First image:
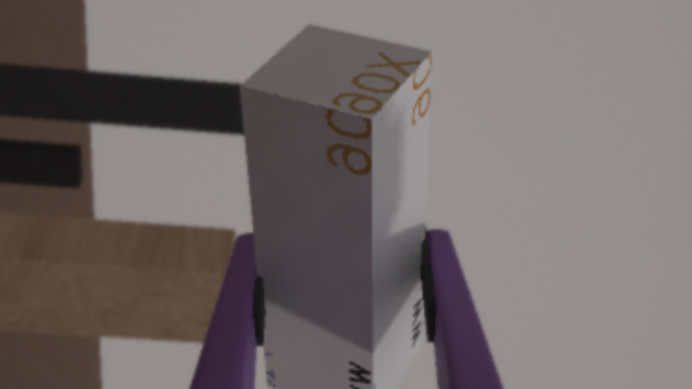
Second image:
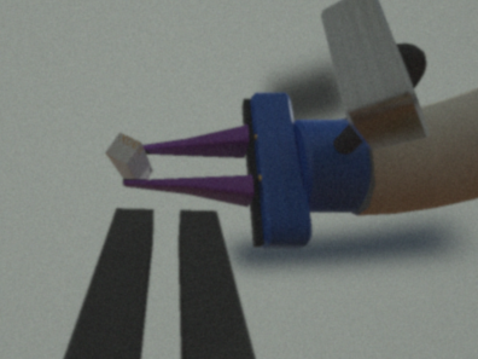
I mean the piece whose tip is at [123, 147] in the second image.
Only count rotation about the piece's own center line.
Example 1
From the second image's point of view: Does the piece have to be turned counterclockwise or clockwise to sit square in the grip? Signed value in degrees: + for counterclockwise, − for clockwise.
27
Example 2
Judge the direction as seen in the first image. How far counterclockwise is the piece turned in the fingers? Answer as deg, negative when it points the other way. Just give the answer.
-27
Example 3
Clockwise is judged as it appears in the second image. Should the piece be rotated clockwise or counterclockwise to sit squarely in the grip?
counterclockwise
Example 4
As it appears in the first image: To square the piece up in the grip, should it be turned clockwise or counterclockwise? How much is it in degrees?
counterclockwise, 27°
